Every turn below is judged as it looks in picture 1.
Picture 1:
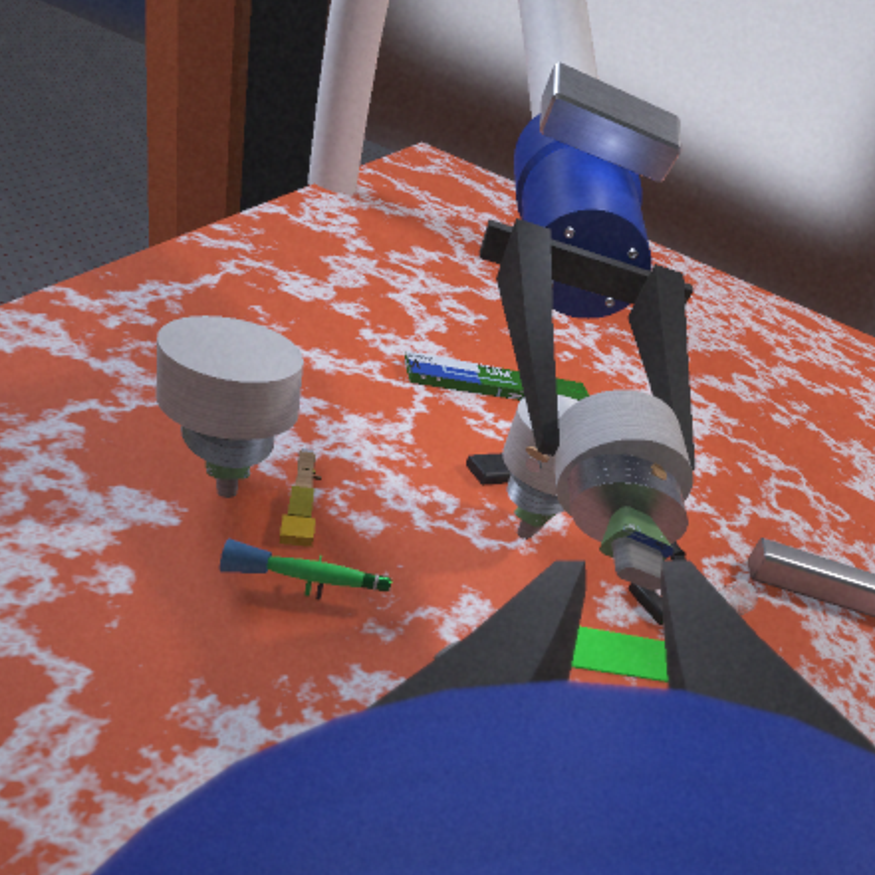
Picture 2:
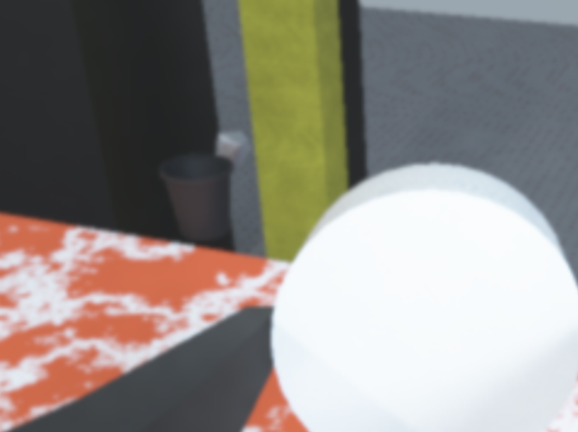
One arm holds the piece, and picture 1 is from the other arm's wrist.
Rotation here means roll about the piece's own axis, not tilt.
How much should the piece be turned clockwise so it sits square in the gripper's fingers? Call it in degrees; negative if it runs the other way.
-19
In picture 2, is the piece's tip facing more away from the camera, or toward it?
away
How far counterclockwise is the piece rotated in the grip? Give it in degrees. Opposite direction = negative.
-19
